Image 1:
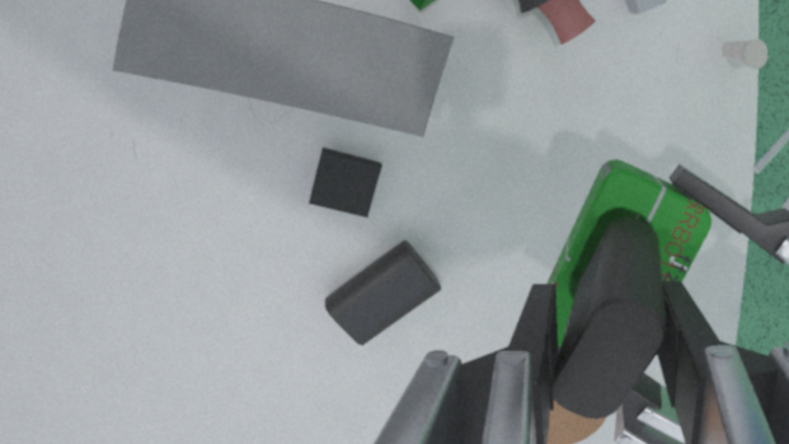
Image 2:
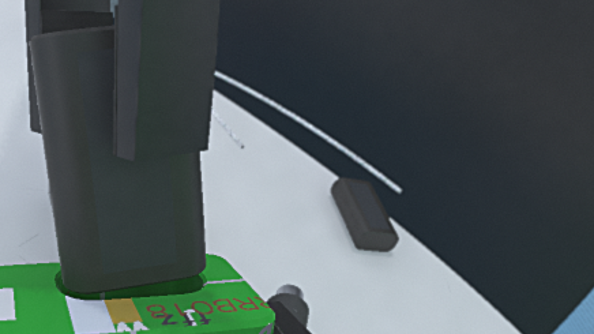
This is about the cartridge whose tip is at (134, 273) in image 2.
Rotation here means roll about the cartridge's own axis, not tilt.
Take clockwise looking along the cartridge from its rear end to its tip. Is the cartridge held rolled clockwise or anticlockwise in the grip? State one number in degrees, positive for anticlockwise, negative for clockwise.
-27.1
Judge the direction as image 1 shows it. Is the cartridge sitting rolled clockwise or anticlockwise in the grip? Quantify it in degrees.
Clockwise, 27.1 deg
